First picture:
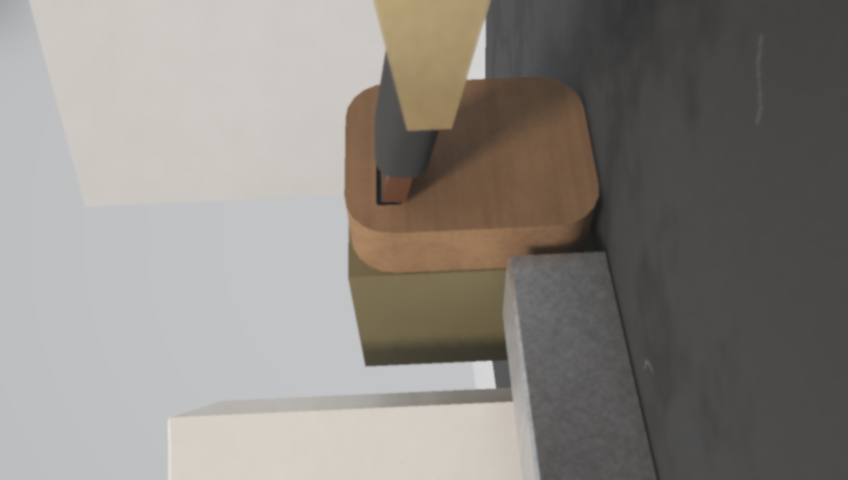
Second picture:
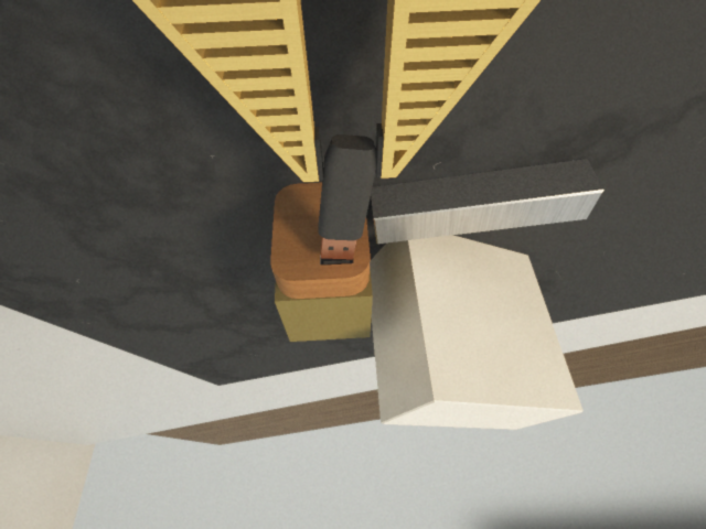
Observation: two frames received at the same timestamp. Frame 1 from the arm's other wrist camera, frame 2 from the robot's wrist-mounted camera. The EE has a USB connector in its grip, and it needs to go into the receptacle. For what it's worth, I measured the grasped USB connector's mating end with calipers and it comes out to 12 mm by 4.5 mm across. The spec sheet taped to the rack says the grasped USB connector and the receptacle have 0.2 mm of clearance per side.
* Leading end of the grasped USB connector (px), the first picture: [393, 174]
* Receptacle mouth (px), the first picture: [388, 178]
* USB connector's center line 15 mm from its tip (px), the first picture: [403, 131]
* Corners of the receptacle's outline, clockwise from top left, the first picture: [375, 153], [400, 152], [402, 204], [376, 205]
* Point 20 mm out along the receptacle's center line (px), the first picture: [382, 106]
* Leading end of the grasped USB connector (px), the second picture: [336, 254]
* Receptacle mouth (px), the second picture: [336, 258]
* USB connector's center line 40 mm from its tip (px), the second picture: [350, 162]
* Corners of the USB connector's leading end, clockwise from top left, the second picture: [320, 249], [352, 251], [353, 259], [320, 258]
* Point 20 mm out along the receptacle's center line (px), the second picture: [333, 225]
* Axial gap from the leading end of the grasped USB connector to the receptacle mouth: 1.3 mm
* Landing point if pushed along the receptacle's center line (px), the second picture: [336, 256]
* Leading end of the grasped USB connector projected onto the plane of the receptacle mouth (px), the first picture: [393, 178]
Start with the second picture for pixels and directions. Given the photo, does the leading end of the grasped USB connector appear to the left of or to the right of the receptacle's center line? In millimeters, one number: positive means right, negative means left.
0.1
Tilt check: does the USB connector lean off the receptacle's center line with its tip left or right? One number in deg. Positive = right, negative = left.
-9
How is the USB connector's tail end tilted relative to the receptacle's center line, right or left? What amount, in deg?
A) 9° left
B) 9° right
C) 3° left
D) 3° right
B
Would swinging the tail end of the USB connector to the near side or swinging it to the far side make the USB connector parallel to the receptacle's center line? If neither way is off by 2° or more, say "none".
Near side
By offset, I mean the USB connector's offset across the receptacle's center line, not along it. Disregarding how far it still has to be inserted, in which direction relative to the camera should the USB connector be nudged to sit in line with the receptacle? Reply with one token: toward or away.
toward
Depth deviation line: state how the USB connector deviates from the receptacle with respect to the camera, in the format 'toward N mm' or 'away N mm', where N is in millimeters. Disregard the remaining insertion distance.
away 0.9 mm
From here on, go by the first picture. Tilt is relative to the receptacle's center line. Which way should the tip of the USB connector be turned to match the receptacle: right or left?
Right
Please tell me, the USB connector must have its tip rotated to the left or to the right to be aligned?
To the right.
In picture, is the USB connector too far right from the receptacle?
Yes
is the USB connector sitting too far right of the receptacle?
yes
